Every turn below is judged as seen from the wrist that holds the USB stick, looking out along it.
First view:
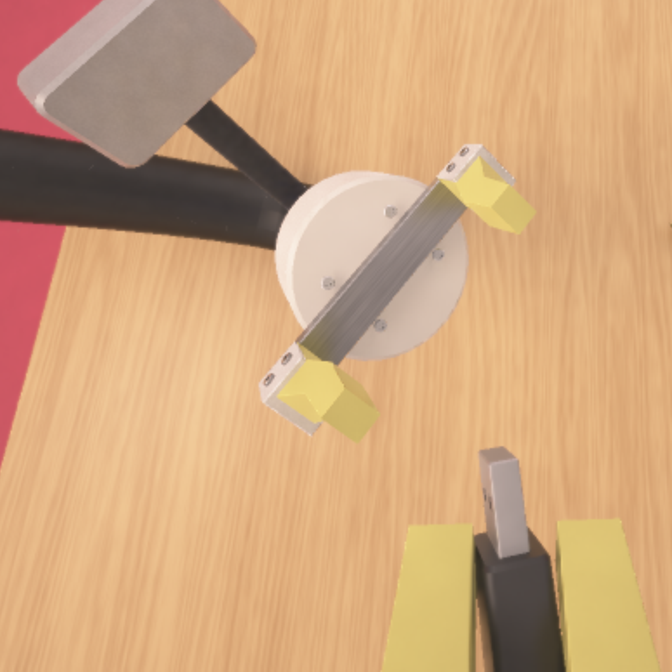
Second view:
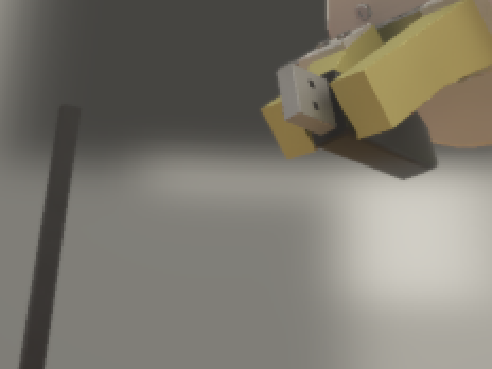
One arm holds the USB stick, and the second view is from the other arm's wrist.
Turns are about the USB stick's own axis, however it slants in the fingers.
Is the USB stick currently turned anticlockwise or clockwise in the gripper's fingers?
Clockwise
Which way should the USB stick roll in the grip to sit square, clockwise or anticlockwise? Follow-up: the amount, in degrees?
Anticlockwise, 11 degrees
